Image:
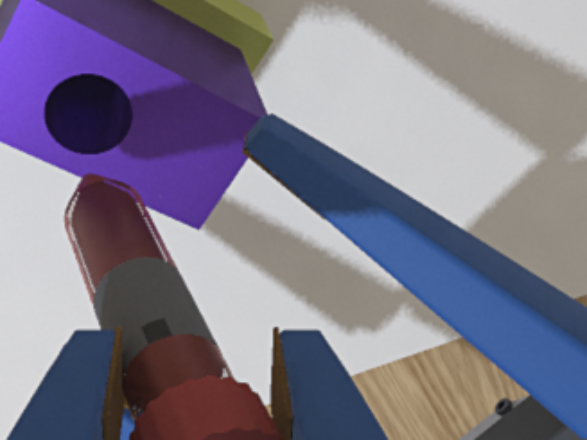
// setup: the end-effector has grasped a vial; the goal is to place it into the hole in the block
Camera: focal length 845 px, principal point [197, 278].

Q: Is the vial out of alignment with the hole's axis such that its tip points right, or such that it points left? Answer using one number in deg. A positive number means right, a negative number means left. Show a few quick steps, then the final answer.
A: Tip at [89, 181]
50 mm back along its center line: [150, 321]
If it were straight, that would be at [93, 331]
The difference has a component of 57.5 px right
At about 6.02 px/mm, that's 57.5 / 6.02 = 9.6 mm
Its back end leans asin(9.6 / 50) = 11° that way, so its tip points left
=> -11
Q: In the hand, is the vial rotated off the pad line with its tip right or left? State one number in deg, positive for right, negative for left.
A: -18
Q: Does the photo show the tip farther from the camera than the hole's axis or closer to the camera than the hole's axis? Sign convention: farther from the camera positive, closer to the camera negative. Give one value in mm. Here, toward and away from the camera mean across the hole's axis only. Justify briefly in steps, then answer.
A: Tip at [89, 181], hole at [88, 115]
Gap along the axis ≈ 18.4 mm
Pushed straight in, it lands at [88, 141]
Its miss has a component of 26.5 px farther from the camera
Scale that way ≈ 4.0 px/mm
Offset = 26.5 / 4.0 = 6.6 mm
=> 6.6
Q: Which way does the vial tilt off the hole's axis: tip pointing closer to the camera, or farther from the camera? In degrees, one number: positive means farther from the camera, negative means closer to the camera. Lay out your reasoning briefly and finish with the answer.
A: If it were straight, the vial would be seen about 30° from end-on
It's seen about 30° from end-on
Its back end leans 30 - 30 = 0°
=> 0
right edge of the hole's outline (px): [132, 115]
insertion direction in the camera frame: [-0.11, -0.59, 0.80]
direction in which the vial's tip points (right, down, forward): [-0.30, -0.56, 0.77]
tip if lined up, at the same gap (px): [89, 153]
